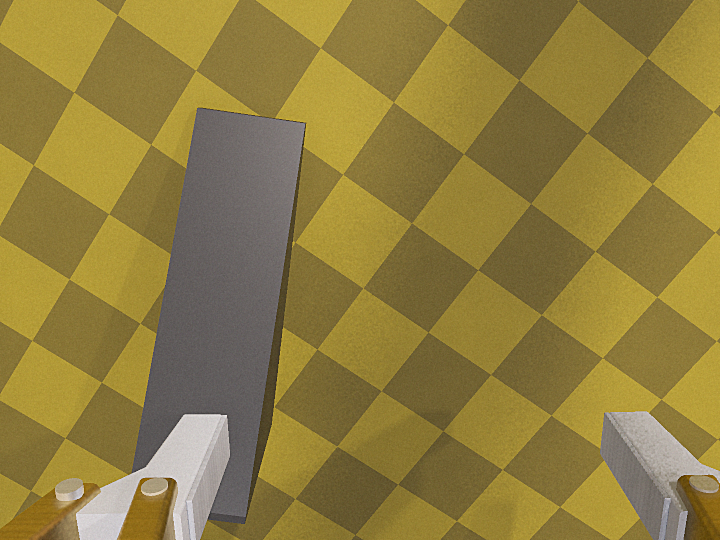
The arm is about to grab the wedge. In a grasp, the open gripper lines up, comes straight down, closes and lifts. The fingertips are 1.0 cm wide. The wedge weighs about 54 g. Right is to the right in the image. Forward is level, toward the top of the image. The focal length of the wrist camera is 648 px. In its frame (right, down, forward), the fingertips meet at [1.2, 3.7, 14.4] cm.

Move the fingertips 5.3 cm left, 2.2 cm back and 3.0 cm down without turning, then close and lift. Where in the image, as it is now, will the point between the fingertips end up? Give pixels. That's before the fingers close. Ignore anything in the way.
[214, 445]

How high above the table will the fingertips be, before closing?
1.4 cm

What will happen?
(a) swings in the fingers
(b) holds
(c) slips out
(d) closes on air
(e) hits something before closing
b

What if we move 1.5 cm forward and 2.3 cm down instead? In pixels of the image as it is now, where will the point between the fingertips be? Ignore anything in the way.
[409, 330]

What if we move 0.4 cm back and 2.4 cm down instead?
[407, 397]

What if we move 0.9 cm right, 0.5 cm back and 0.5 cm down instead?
[452, 441]

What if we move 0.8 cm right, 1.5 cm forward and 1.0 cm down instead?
[447, 353]

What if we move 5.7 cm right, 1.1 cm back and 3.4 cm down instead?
[612, 405]
